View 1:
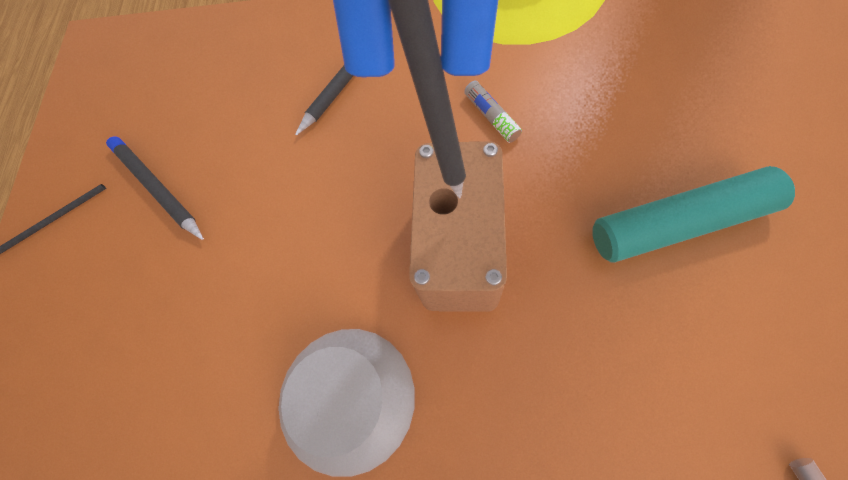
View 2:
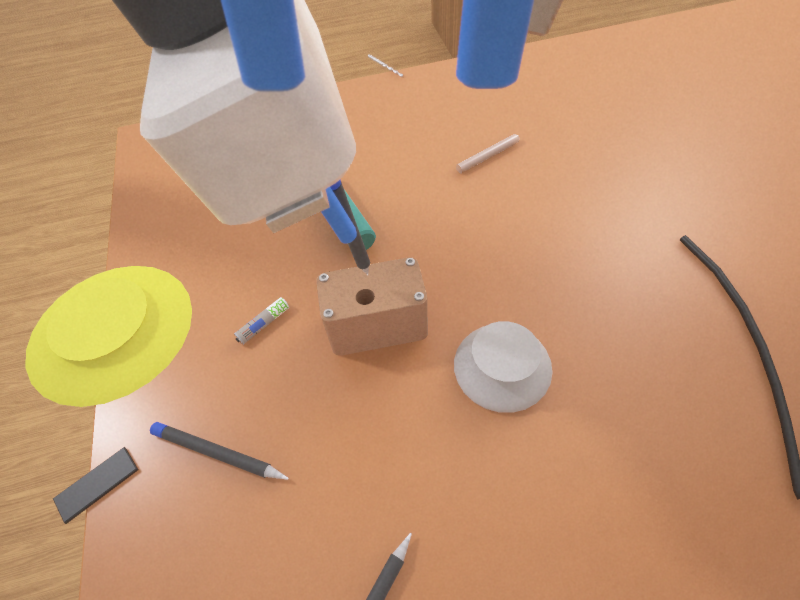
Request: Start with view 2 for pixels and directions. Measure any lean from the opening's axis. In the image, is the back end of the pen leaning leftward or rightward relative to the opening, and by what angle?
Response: Leftward, 6°
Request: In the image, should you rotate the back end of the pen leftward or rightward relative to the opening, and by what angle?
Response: Rightward, 6°
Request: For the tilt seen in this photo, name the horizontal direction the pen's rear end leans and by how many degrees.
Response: Left, 6°
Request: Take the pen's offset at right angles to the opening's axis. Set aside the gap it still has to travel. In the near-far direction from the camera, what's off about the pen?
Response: It's too far from the camera.
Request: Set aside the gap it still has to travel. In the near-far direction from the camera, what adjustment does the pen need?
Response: Move it nearer the camera.
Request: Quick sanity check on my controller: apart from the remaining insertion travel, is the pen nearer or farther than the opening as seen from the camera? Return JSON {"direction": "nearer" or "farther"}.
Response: {"direction": "farther"}
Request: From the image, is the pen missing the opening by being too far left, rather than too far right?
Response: No
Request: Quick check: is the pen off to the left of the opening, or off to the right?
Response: It's off to the right.
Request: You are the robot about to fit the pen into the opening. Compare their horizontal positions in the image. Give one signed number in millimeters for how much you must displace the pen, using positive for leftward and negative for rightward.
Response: +4.5 mm
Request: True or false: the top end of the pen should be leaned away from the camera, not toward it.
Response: True
